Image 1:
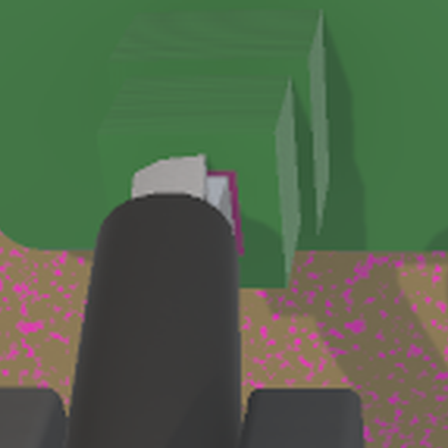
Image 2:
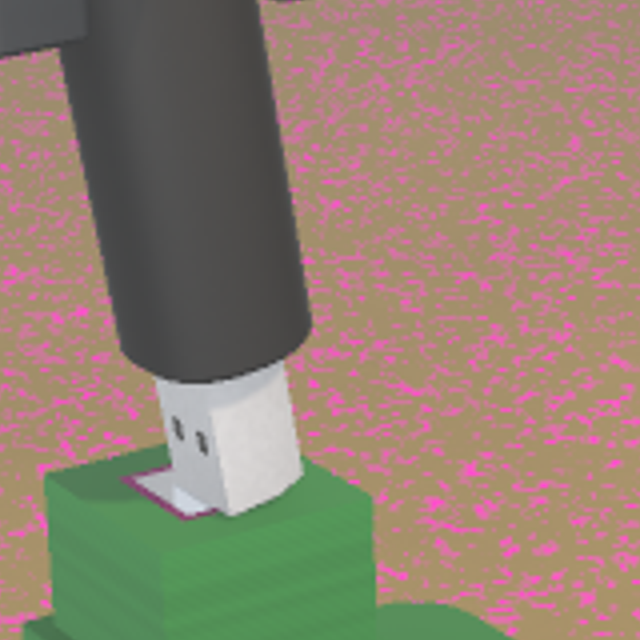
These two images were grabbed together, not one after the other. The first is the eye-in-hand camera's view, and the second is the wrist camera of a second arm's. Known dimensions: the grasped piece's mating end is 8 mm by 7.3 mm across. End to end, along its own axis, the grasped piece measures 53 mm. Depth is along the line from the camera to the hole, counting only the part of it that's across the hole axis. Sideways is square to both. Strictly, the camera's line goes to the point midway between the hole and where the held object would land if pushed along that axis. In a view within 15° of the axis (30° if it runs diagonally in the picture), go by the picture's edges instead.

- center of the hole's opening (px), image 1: (193, 213)
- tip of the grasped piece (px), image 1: (174, 191)
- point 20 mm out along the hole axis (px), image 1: (153, 334)
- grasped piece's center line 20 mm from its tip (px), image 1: (164, 308)
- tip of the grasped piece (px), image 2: (243, 484)
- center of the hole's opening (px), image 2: (205, 485)
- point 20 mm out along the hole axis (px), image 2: (194, 232)
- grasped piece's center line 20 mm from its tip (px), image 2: (197, 241)
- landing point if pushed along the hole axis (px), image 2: (244, 493)
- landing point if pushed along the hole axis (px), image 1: (175, 188)

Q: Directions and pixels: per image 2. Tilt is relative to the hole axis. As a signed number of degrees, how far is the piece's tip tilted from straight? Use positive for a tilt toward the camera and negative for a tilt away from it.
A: -5°

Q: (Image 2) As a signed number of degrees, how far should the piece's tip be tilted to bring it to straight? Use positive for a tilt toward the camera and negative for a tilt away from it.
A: +5°

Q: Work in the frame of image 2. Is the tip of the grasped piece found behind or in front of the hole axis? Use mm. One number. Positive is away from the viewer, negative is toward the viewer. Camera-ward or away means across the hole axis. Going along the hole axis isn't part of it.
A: -1.9

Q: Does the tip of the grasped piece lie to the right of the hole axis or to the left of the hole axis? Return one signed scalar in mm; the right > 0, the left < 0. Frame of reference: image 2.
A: 2.9

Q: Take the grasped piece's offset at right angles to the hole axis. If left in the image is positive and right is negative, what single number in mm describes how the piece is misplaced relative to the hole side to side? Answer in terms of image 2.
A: -2.9 mm

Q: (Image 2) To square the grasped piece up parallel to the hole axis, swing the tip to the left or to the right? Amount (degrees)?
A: 8° left

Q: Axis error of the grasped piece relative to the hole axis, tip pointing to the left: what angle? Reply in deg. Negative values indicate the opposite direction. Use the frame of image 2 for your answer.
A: -8

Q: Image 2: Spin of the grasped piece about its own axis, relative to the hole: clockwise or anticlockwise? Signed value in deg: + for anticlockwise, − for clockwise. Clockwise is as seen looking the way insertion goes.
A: 1
